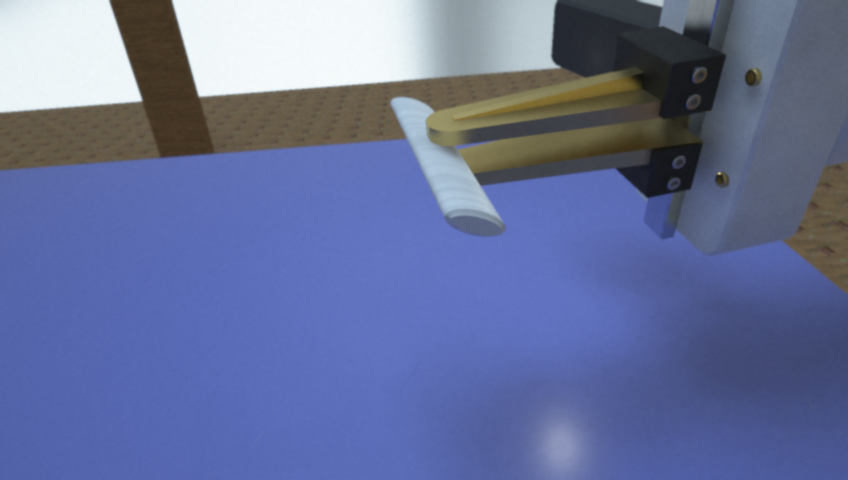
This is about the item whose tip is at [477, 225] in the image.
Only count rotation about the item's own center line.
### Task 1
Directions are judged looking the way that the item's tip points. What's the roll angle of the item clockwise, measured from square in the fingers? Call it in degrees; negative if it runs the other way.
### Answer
-30
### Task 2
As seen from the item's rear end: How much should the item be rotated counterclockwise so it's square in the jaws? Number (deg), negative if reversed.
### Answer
-30
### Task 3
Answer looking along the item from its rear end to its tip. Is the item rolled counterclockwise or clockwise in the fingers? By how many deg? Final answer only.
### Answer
30° counterclockwise
